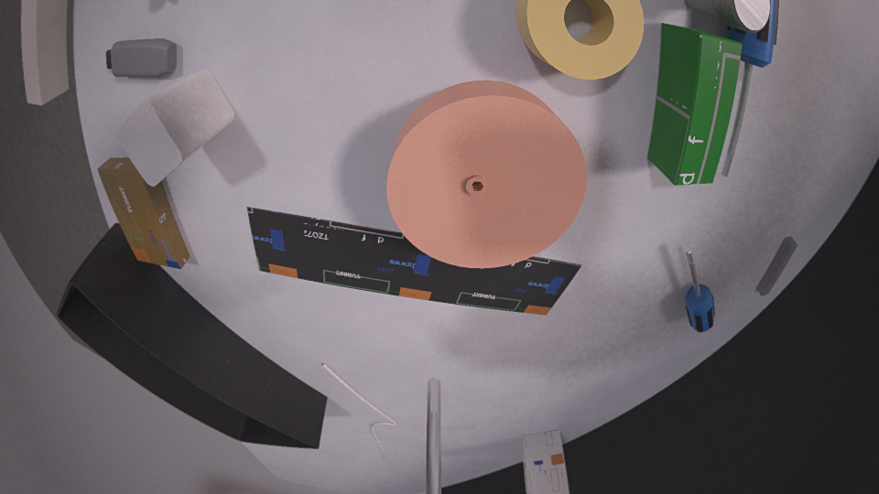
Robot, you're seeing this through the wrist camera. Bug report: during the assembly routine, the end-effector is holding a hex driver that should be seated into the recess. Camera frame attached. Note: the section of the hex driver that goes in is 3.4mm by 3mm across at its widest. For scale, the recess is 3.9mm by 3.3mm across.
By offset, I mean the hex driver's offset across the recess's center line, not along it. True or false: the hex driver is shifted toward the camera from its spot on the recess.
False

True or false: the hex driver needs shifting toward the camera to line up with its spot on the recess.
True

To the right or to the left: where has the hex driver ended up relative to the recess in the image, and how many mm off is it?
To the left, 15 mm

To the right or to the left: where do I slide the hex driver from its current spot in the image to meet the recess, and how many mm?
To the right, 15 mm

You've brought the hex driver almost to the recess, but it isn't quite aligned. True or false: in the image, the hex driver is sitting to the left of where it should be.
True

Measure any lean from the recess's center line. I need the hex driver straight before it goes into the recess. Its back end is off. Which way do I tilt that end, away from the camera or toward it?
Away from the camera.

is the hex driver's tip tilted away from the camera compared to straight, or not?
yes
